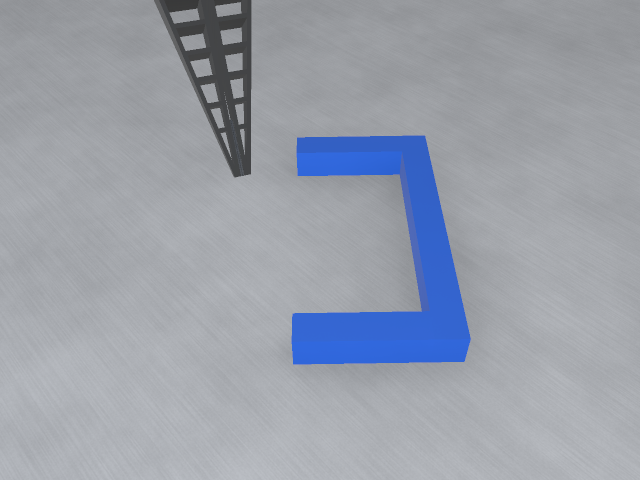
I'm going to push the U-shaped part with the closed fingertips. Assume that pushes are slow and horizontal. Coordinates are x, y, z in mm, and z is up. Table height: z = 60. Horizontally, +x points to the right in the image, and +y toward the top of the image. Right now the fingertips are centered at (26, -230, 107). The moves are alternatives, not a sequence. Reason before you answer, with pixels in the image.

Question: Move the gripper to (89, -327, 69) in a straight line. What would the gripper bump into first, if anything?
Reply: Path of the gripper's tip: (242, 175) to (375, 384)
Height above the table: 47 mm to 9 mm
After 89 mm, a finger hits the U-shaped part at (332, 320).
Answer: The U-shaped part

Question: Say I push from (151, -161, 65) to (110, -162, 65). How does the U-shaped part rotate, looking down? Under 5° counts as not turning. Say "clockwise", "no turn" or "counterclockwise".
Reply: Center of mass: (394, 233)
Path: (457, 157) to (391, 158)
Looking along the push, its line passes 71 mm right of the center of mass.
Pushing on the right turns it counterclockwise.
Answer: counterclockwise

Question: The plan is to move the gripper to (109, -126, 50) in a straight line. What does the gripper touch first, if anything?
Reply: Path of the gripper's tip: (242, 175) to (383, 143)
Height above the table: 47 mm to -10 mm
After 74 mm, a finger hits the U-shaped part at (331, 152).
Answer: The U-shaped part

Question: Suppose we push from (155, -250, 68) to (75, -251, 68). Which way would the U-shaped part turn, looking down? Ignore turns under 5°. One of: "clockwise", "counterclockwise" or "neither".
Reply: Center of mass: (394, 233)
Path: (491, 257) to (339, 259)
Looking along the push, its line passes 18 mm left of the center of mass.
Pushing on the left turns it clockwise.
Answer: clockwise

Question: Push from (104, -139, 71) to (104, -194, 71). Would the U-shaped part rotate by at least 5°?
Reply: Center of mass: (394, 233)
Path: (379, 129) to (387, 184)
The line of the push goes through the center of mass.
That leaves almost no lever to turn it.
Answer: No

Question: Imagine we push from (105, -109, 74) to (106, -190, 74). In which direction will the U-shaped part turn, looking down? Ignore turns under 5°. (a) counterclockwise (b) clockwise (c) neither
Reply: Center of mass: (394, 233)
Path: (378, 100) to (389, 176)
Looking along the push, its line passes 1 mm left of the center of mass.
That leaves almost no lever to turn it.
Answer: c
